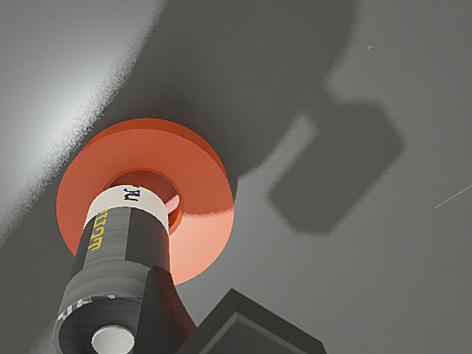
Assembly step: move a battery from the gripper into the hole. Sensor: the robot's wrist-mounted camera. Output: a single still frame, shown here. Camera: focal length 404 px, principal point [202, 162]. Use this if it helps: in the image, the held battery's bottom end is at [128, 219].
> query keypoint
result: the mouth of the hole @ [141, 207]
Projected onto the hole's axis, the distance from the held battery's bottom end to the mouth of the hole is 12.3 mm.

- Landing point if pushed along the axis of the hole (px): [132, 207]
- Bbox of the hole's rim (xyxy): [103, 171, 179, 240]
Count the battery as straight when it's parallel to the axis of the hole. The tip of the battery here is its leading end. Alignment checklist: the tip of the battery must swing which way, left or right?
right
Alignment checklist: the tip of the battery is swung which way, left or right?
left
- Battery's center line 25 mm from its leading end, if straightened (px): [119, 251]
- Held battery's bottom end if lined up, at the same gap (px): [138, 219]
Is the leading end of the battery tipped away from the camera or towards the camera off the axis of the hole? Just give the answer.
Towards
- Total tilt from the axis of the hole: 7°
